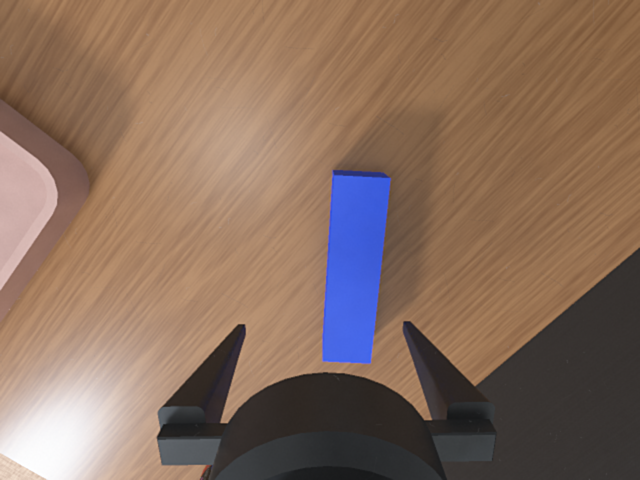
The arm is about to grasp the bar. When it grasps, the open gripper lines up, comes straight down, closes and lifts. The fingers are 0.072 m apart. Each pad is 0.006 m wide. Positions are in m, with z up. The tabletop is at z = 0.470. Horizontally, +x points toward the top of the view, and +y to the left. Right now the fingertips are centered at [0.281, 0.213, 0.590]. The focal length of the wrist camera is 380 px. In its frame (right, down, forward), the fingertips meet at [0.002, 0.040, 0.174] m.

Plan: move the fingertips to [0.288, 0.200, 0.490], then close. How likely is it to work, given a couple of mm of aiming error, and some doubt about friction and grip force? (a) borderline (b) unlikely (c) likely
c
